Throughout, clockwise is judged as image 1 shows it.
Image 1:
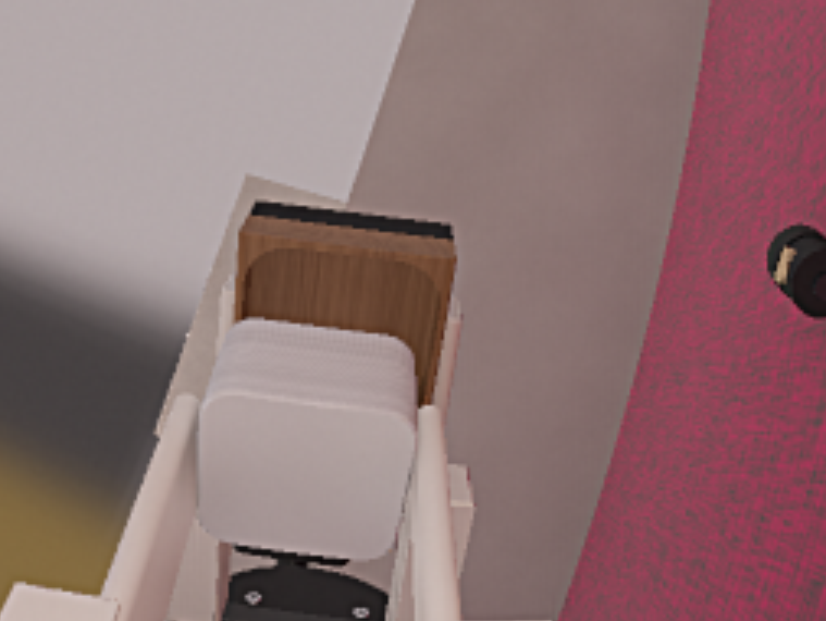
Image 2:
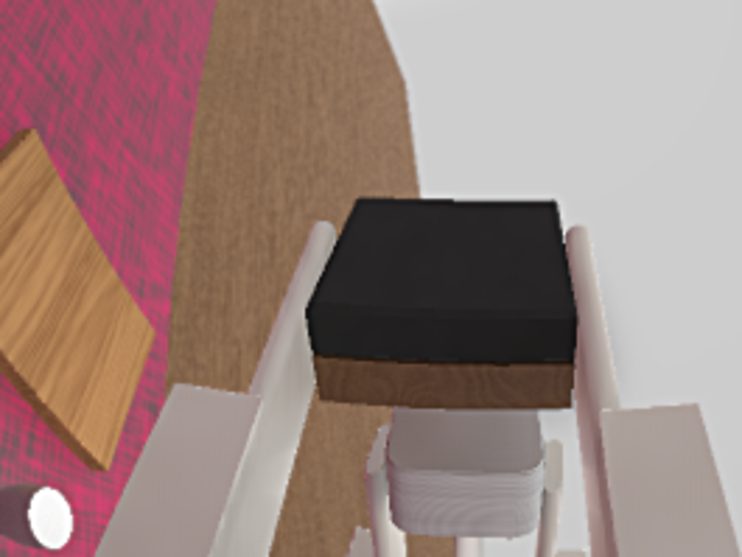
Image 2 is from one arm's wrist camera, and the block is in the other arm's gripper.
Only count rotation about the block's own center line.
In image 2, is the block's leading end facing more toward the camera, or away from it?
toward
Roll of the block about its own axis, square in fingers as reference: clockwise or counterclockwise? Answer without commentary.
clockwise
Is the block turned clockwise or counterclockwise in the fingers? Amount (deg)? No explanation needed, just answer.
5.9 degrees clockwise
